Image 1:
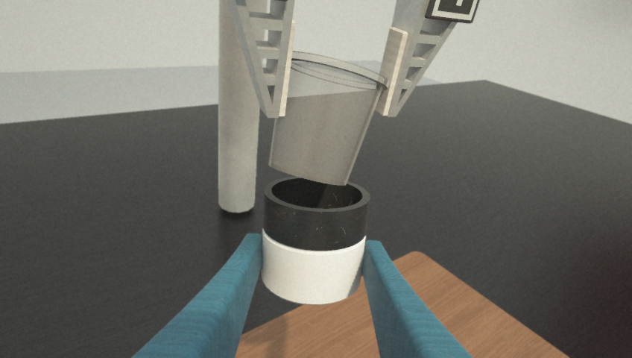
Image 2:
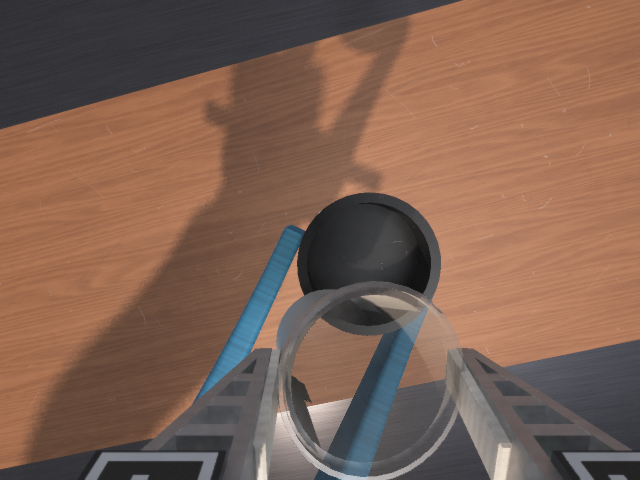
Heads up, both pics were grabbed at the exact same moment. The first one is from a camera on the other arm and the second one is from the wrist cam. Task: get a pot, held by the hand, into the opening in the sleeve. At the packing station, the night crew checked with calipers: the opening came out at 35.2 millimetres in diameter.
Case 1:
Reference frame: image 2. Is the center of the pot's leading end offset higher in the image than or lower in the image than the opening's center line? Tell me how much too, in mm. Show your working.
Leading end at [326, 340], opening at [369, 264]
Gap along the axis ≈ 13.2 mm
Pushed straight in, it lands at [325, 326]
Its miss has a component of 61.6 px toward the bottom of the picture
Scale that way ≈ 3.48 px/mm
Offset = 61.6 / 3.48 = 17.7 mm
Answer: Lower, 17.7 mm
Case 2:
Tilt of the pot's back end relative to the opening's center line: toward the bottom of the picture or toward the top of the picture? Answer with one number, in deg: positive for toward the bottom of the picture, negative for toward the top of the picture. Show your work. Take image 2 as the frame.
Leading end at [326, 340]
30 mm back along its center line: [368, 374]
If it were straight, that would be at [329, 388]
The difference has a component of 12.2 px toward the top of the picture
At about 5.29 px/mm, that's 12.2 / 5.29 = 2.3 mm
Its back end leans asin(2.3 / 30) = 4° that way, so its leading end points toward the bottom of the picture
Answer: -4
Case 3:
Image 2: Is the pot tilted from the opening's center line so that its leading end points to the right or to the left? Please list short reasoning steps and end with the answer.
Leading end at [326, 340]
30 mm back along its center line: [368, 374]
If it were straight, that would be at [329, 388]
The difference has a component of 39.1 px to the right
At about 5.41 px/mm, that's 39.1 / 5.41 = 7.2 mm
Its back end leans asin(7.2 / 30) = 14° that way, so its leading end points to the left
Answer: Left
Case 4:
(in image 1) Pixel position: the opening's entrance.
[317, 191]
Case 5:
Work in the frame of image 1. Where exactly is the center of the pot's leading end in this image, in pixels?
[307, 174]
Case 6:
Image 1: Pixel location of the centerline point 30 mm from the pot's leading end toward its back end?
[331, 82]
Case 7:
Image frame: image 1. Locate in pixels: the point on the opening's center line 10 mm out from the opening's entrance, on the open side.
[318, 166]
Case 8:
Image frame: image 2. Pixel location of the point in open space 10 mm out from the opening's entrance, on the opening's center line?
[373, 269]
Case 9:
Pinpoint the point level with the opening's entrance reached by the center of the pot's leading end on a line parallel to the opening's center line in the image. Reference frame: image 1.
[305, 211]
